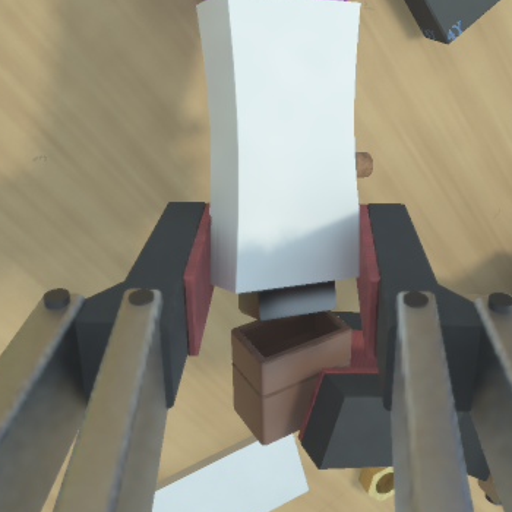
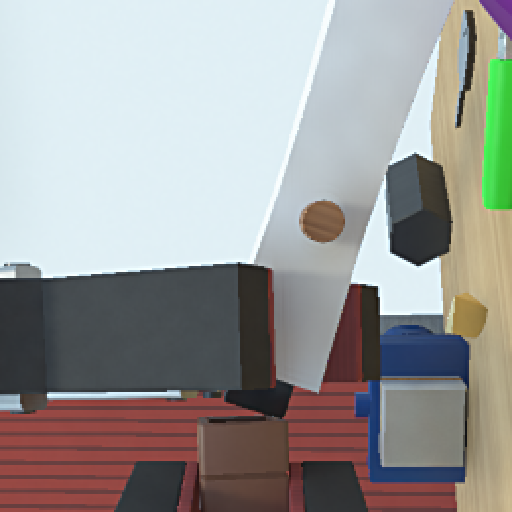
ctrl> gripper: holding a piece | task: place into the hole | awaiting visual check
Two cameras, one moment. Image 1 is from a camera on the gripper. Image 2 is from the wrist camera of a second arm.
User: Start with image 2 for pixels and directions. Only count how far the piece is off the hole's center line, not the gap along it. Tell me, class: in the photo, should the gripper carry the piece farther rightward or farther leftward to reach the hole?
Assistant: It should carry it farther leftward.
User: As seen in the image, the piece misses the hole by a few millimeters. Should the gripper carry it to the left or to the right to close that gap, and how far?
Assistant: To the left, 2.5 mm
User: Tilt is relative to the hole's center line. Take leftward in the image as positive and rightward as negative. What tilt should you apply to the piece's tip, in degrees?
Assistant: -20.1°
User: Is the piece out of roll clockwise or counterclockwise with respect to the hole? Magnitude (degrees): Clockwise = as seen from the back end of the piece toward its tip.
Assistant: Clockwise, 2.0°
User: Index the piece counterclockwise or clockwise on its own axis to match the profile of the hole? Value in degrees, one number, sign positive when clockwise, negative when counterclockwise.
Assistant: -2.0
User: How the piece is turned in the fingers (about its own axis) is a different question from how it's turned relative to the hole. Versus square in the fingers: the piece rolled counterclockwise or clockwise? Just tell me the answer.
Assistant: Counterclockwise
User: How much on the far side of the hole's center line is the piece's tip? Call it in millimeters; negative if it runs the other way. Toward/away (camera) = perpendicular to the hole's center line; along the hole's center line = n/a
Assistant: -0.2
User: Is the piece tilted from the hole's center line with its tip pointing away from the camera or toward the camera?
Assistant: Away
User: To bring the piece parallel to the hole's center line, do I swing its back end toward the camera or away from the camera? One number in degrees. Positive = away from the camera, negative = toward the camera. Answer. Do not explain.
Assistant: 9.1
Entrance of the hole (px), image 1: [291, 328]
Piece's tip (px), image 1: [287, 310]
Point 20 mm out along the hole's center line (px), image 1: [292, 253]
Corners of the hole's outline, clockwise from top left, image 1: [241, 330], [315, 304], [341, 327], [265, 356]
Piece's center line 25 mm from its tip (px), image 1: [284, 203]
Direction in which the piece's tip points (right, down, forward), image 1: [0.03, 1.00, 0.02]
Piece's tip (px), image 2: [252, 399]
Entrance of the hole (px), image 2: [239, 418]
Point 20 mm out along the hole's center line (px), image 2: [235, 307]
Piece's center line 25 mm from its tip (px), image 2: [296, 266]
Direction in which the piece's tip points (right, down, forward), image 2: [-0.31, 0.93, 0.19]
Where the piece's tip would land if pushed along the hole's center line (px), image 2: [253, 418]
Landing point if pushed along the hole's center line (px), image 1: [287, 323]
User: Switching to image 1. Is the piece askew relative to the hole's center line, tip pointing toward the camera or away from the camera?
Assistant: Toward
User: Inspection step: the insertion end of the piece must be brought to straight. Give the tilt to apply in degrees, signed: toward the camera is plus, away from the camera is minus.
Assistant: -21.9°
